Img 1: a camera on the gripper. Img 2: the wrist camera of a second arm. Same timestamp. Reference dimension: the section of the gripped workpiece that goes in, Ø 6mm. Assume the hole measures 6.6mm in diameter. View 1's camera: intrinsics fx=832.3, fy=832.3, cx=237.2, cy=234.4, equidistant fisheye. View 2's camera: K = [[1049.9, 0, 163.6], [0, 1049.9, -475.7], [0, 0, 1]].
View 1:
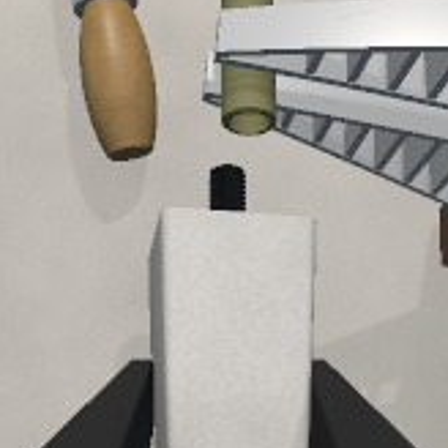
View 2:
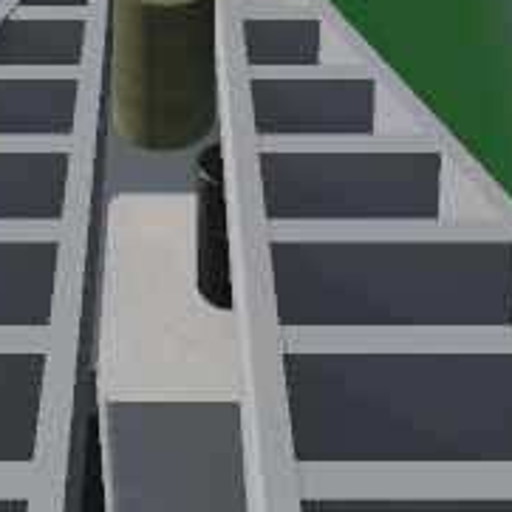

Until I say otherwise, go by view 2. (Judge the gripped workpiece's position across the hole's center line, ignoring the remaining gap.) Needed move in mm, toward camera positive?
3 mm
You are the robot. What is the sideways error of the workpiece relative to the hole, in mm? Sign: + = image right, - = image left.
+6 mm
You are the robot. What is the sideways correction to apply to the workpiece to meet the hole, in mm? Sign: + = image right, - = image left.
-6 mm
